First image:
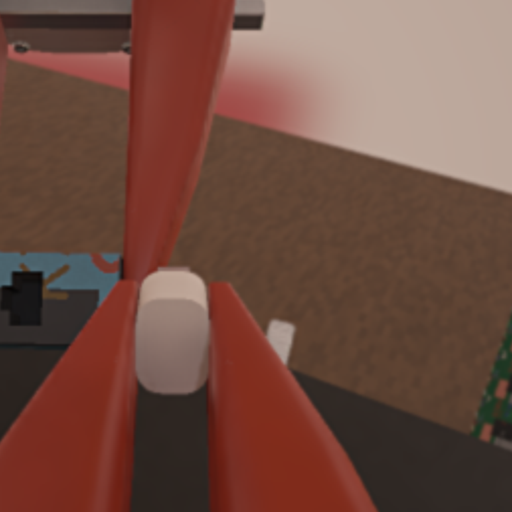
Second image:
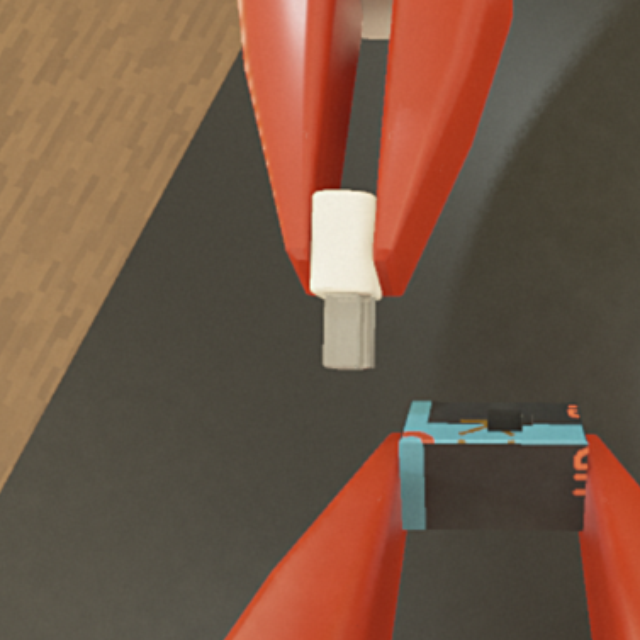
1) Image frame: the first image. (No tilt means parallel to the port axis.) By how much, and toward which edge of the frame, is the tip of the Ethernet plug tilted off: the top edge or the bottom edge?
21° toward the top edge

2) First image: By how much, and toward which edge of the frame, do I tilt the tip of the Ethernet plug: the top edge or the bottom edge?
21° toward the bottom edge

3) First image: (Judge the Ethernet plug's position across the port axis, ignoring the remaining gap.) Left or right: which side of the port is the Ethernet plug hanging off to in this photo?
right

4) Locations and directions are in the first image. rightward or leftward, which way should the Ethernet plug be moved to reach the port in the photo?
leftward

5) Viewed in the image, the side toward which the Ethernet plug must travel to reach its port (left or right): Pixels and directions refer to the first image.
Left
